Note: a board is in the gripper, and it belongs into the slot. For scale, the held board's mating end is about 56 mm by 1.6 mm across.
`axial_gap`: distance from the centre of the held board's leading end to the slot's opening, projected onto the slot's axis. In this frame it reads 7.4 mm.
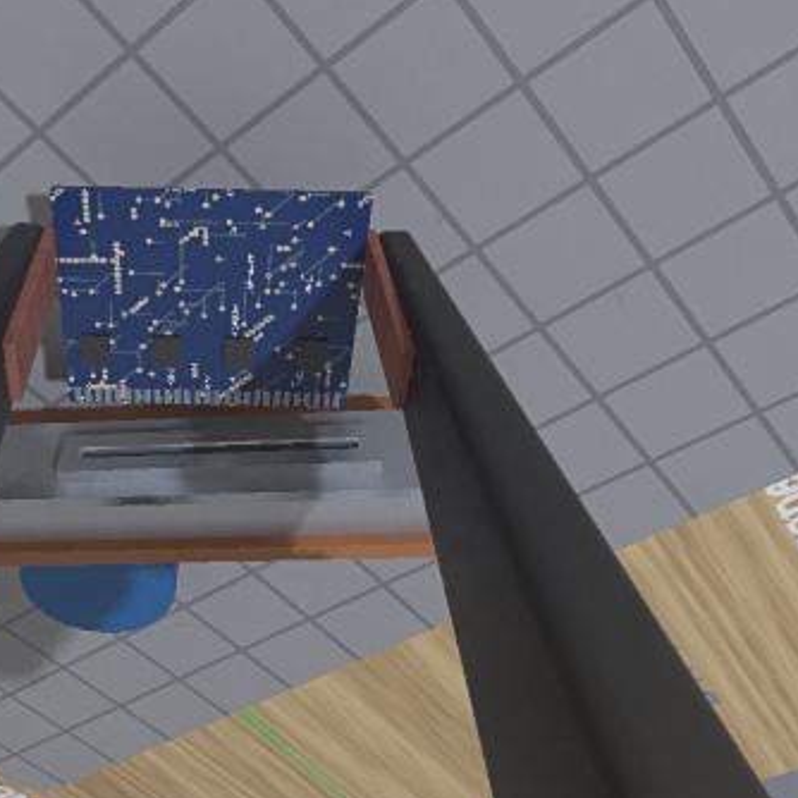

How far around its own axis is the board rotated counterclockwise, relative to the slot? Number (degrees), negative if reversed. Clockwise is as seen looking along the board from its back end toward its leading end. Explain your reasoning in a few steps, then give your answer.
Across its leading end, its midline runs from (73, 400) to (340, 406)
Matched to the slot, that would run from (74, 395) to (341, 410)
So it's rolled about 3° counterclockwise
Answer: +3
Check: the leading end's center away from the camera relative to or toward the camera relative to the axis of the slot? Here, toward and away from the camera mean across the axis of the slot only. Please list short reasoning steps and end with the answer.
Leading end at (207, 403), slot at (216, 447)
Gap along the axis ≈ 7.4 mm
Pushed straight in, it lands at (211, 430)
Its miss has a component of 18.3 px away from the camera
Scale that way ≈ 3.43 px/mm
Offset = 18.3 / 3.43 = 5.3 mm
Answer: away
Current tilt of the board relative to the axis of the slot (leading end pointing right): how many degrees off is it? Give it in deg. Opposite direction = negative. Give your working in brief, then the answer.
Leading end at (207, 403)
30 mm back along its center line: (209, 278)
If it were straight, that would be at (188, 280)
The difference has a component of 20.7 px right
At about 5.4 px/mm, that's 20.7 / 5.4 = 3.8 mm
Its back end leans asin(3.8 / 30) = 7° that way, so its leading end points left
Answer: -7
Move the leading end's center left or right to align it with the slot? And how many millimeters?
right, 0.6 mm
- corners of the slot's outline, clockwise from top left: (82, 448), (356, 438), (357, 446), (80, 456)
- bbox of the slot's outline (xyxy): [80, 438, 357, 456]
